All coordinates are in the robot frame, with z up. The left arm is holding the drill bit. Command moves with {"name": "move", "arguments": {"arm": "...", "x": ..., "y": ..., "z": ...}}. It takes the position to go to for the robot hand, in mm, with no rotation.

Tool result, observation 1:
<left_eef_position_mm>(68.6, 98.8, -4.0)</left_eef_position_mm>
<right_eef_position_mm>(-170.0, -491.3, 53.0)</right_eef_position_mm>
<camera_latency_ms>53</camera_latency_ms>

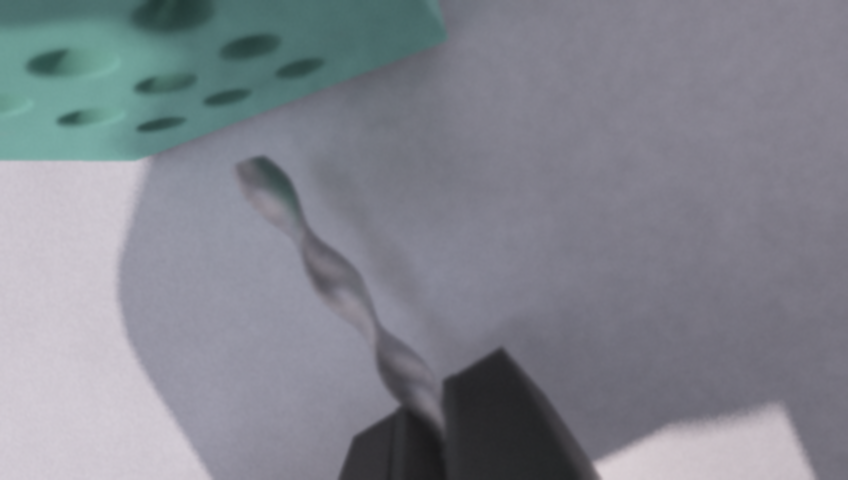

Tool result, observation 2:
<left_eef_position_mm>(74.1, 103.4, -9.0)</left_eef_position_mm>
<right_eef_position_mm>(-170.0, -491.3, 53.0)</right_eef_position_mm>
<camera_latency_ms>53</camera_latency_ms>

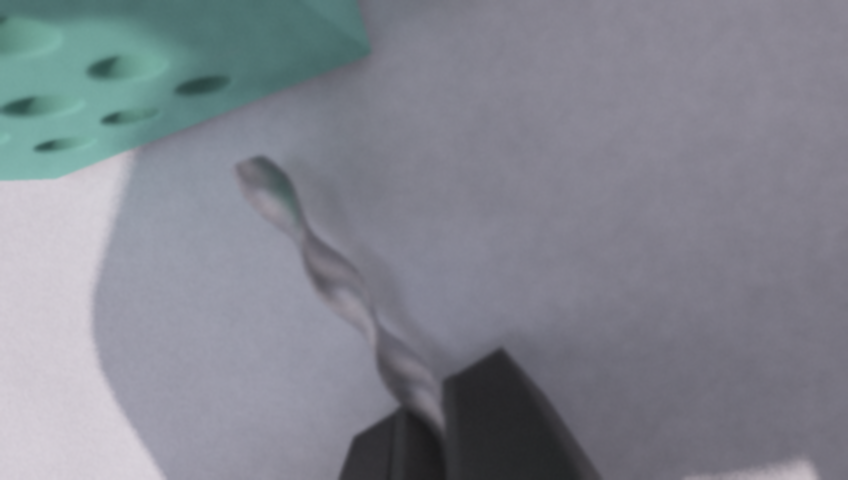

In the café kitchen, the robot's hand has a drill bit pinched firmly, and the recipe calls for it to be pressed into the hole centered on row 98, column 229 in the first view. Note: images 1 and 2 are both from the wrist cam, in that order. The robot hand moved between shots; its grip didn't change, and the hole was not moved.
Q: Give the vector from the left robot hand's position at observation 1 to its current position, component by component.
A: (5.5, 4.6, -5.0)
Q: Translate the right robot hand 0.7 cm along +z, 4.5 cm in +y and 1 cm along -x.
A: {"name": "move", "arguments": {"arm": "right", "x": -180.0, "y": -446.3, "z": 60.0}}
